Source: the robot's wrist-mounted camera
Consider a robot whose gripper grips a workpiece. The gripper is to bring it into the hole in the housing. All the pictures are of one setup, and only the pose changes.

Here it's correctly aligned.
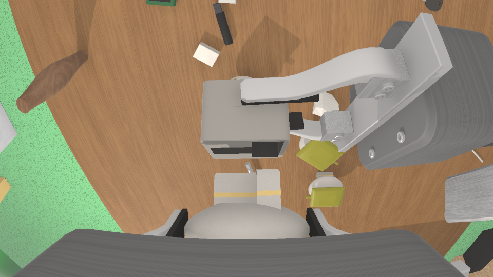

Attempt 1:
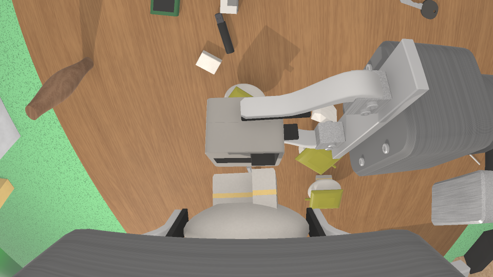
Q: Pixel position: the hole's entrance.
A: (245, 160)
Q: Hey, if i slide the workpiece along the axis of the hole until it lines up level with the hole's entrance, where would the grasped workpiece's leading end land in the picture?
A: (244, 154)
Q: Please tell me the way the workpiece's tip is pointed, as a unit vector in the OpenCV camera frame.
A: [-0.03, -0.96, 0.27]
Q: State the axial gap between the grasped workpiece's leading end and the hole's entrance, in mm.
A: 9.3 mm

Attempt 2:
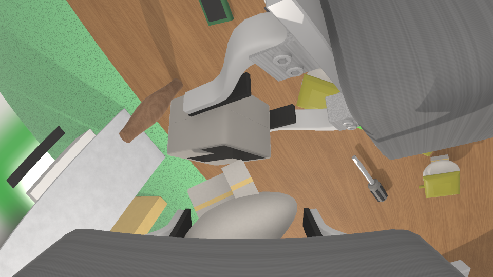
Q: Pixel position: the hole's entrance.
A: (219, 156)
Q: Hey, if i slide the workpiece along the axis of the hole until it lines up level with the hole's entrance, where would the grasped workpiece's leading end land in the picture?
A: (216, 155)
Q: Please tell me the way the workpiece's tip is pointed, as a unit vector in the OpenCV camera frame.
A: [-0.43, -0.85, 0.30]
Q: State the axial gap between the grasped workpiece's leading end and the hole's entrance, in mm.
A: 10.6 mm

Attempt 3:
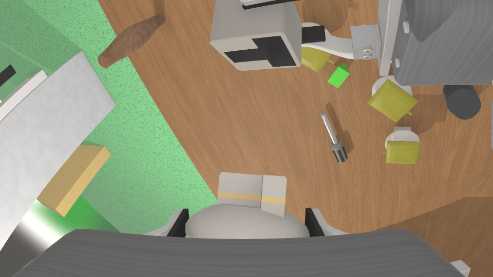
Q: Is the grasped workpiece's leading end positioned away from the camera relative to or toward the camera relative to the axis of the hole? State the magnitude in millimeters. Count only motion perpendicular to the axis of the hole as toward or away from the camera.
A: toward, 1.2 mm
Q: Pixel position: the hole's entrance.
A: (258, 54)
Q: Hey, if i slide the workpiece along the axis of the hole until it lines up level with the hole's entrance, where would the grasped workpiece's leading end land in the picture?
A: (261, 53)
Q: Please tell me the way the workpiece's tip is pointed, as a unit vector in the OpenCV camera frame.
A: [0.08, -0.98, 0.15]
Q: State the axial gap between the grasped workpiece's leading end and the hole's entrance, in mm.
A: 58.3 mm

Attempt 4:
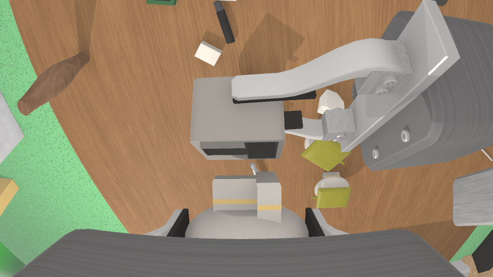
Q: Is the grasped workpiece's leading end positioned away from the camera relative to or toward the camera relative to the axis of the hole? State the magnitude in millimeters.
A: away, 0.5 mm
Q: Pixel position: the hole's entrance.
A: (240, 151)
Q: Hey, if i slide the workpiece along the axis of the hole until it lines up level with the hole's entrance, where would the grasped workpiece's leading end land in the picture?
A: (245, 151)
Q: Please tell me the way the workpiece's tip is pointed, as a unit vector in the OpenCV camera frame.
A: [-0.02, -1.00, -0.04]
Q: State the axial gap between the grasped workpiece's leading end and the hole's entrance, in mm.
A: 11.0 mm

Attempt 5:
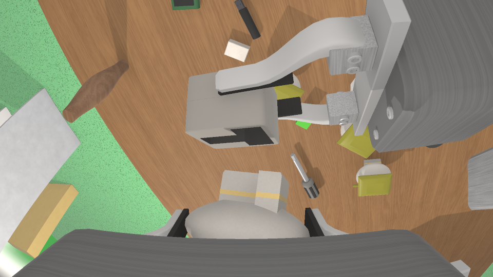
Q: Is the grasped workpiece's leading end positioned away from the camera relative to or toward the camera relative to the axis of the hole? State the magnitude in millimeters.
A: toward, 3.5 mm
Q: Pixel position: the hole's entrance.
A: (235, 138)
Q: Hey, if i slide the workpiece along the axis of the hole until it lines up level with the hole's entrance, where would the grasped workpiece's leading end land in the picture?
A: (254, 136)
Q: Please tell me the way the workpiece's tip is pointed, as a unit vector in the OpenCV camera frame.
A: [0.14, -0.96, 0.26]
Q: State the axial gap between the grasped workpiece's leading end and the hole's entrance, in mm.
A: 17.6 mm

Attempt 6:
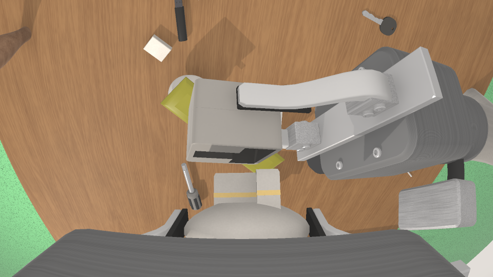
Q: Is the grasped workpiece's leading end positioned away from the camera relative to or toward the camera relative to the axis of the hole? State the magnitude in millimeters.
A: away, 4.4 mm
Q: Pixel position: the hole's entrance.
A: (229, 156)
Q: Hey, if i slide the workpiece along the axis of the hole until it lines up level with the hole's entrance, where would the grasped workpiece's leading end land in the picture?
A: (245, 157)
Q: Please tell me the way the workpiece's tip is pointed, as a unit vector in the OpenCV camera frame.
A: [-0.01, -0.96, 0.27]
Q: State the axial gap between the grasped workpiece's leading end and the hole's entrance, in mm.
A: 7.5 mm

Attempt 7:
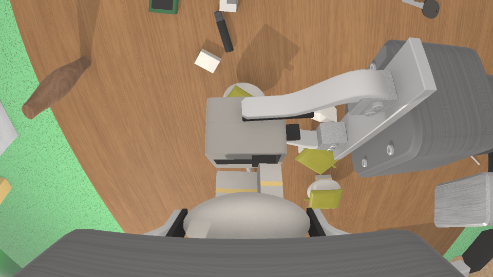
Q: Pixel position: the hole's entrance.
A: (246, 161)
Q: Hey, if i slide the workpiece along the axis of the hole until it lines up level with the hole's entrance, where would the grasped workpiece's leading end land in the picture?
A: (246, 159)
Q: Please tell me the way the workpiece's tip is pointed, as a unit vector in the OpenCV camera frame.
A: [-0.01, -0.85, 0.53]
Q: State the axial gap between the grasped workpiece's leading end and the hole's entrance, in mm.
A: 7.7 mm
